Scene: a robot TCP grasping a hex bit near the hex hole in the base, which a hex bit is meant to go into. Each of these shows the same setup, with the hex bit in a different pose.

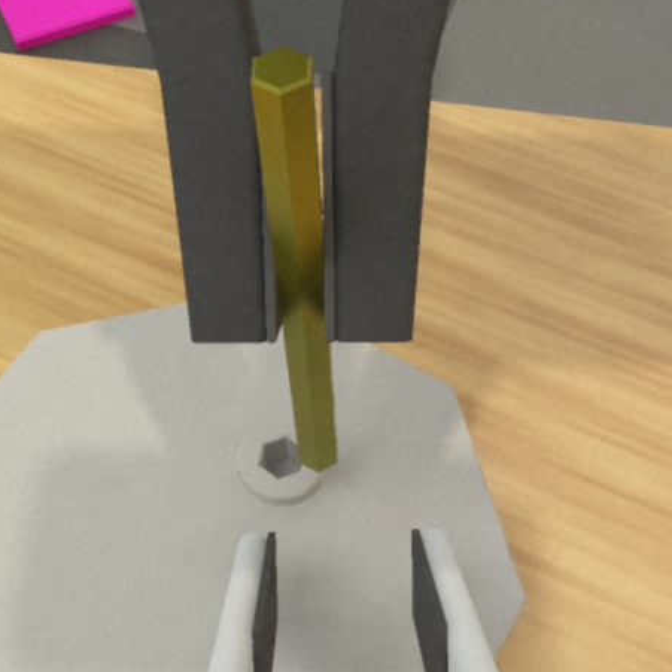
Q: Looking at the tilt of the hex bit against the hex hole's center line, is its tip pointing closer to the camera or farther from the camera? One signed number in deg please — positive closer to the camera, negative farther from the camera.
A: 0.4

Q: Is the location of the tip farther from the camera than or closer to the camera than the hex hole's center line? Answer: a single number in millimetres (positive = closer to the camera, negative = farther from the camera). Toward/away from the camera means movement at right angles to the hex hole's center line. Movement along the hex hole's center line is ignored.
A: 1.8

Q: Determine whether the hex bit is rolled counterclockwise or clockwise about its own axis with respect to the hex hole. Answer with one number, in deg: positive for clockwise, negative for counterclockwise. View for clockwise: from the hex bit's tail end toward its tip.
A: -7.8
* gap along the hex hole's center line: 3.4 mm

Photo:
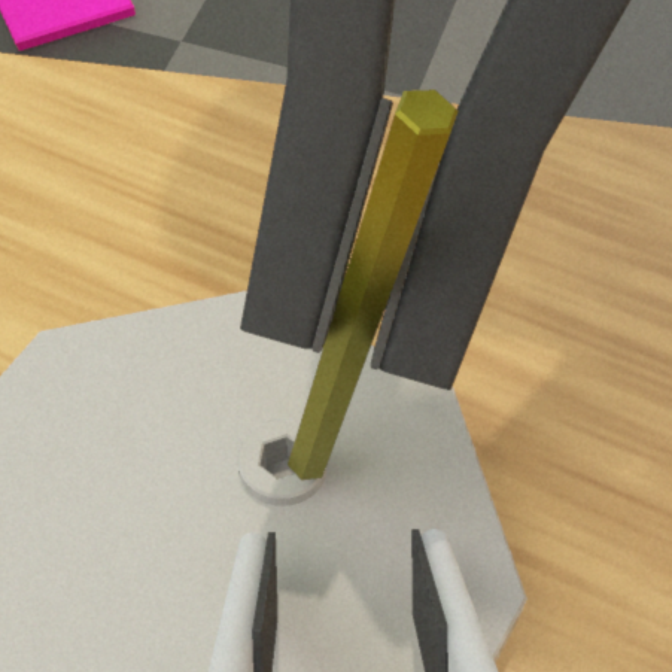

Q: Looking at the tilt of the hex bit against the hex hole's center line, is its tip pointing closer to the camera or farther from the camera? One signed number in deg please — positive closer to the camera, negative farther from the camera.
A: -1.4

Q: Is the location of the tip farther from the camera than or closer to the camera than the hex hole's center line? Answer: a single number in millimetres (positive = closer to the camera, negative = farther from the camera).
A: 1.7

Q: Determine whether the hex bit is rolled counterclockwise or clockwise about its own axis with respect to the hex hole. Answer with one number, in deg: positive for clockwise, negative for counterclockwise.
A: 8.8
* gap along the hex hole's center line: 0.6 mm

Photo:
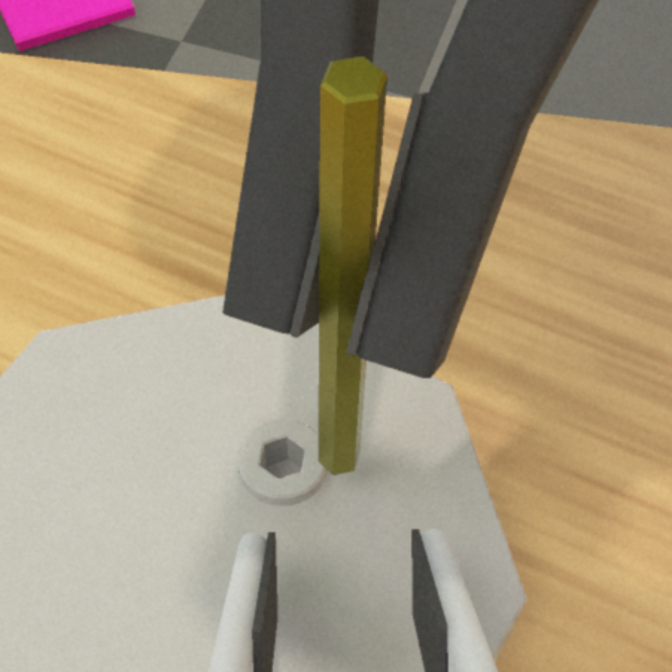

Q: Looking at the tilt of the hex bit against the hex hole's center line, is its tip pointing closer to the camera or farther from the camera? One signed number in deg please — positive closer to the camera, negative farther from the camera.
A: -0.2

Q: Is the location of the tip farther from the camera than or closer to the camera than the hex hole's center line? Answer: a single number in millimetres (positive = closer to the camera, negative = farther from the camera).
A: 2.2

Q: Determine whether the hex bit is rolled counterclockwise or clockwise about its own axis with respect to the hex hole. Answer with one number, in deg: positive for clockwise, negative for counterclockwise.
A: 7.4
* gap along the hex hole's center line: 3.2 mm

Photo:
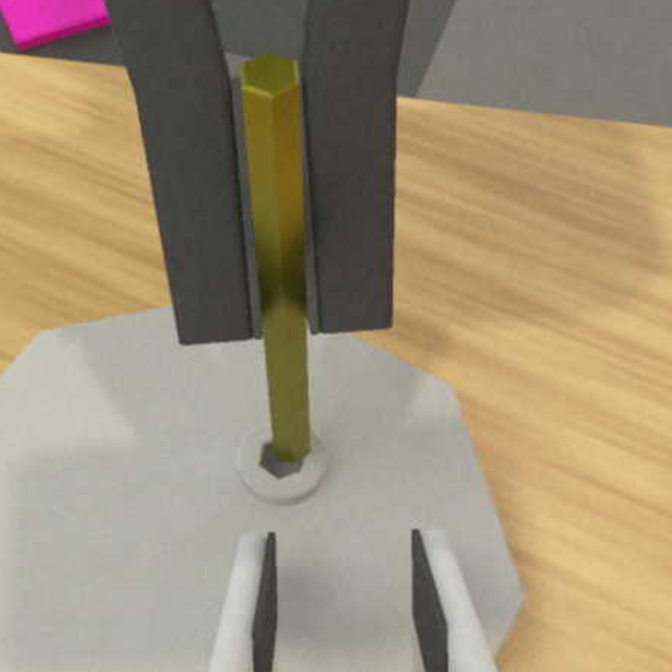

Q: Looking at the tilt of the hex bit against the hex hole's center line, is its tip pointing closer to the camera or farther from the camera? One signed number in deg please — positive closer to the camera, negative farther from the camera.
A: 0.0

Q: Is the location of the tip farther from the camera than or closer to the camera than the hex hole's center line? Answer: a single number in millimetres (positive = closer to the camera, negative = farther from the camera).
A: -1.5

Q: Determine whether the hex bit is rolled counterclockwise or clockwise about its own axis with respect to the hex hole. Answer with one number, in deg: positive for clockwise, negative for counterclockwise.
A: -14.4
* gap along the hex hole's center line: 0.2 mm

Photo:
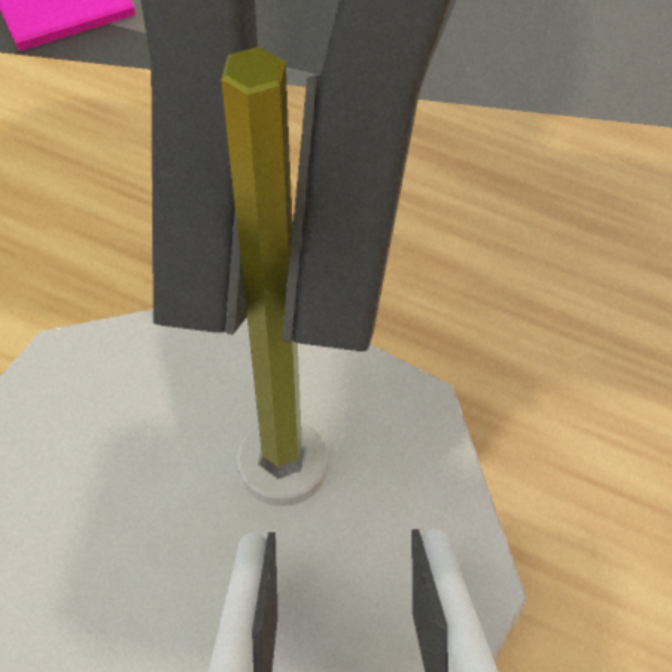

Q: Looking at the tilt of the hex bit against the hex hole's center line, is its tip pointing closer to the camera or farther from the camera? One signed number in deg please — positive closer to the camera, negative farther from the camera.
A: 0.0

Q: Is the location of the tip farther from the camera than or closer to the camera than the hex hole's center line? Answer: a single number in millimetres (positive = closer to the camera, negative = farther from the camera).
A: 0.0

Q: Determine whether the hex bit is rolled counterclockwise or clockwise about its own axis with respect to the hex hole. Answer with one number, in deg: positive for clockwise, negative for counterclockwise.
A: 0.0
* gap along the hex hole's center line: 2.3 mm

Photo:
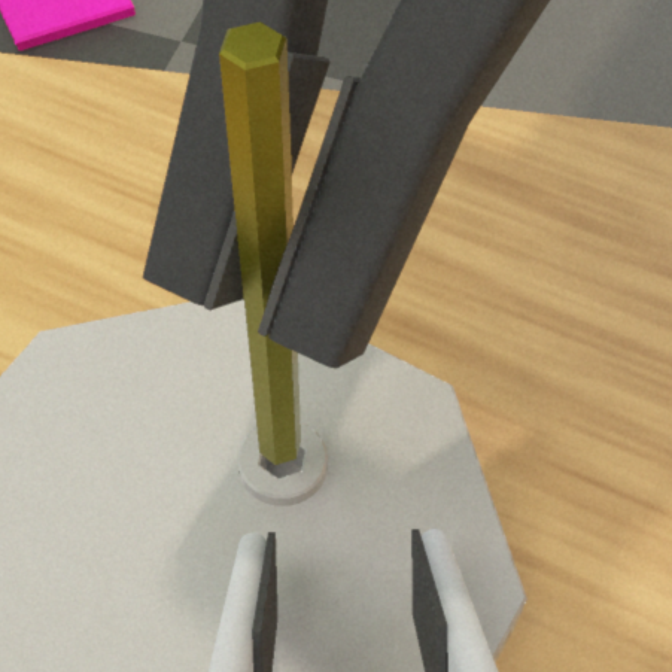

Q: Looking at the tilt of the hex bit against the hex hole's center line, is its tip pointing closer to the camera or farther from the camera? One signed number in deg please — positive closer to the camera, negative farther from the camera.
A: 0.7

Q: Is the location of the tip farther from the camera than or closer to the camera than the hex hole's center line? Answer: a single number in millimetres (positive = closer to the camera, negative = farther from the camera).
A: 1.6

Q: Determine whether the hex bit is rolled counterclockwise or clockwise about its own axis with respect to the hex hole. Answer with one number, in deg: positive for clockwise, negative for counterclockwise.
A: 2.3
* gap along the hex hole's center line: 5.9 mm

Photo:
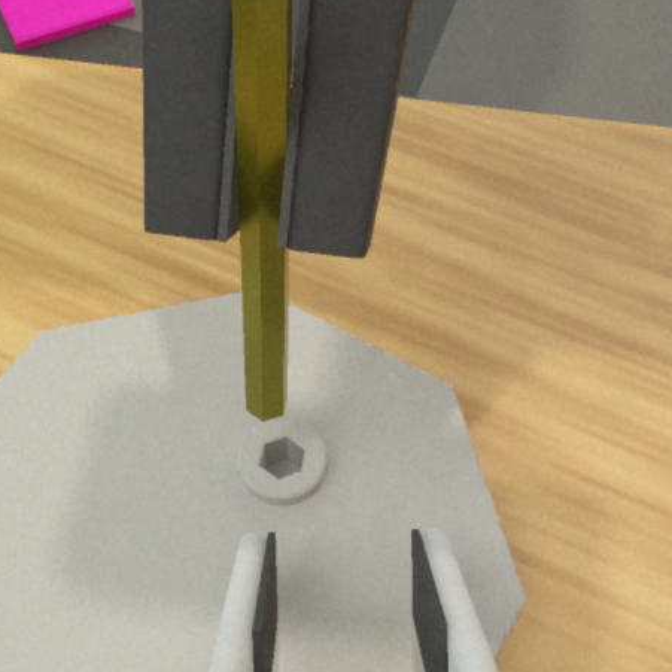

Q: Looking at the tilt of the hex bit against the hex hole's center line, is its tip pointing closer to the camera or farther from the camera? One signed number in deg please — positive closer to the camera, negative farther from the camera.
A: 6.5

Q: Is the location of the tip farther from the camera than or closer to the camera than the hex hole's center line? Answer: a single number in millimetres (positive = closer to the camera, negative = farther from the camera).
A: -3.5

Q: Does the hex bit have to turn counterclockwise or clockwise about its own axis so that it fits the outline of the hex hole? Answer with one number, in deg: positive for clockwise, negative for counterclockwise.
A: 0.0
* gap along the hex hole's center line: 9.4 mm
